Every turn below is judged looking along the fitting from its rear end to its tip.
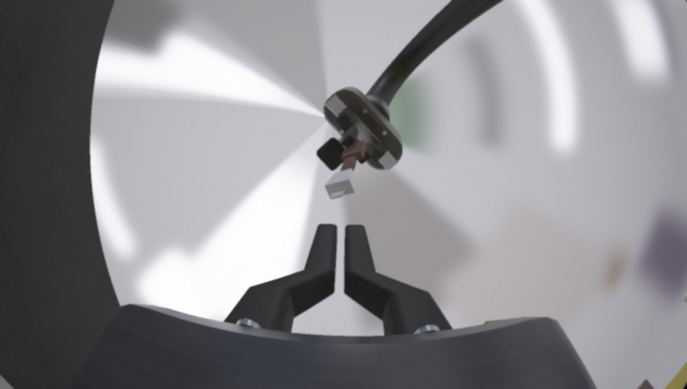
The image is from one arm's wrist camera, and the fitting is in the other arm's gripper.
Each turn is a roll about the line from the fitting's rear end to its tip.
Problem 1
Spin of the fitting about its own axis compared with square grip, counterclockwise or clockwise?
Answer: counterclockwise
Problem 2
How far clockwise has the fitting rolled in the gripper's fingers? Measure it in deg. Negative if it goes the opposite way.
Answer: -23
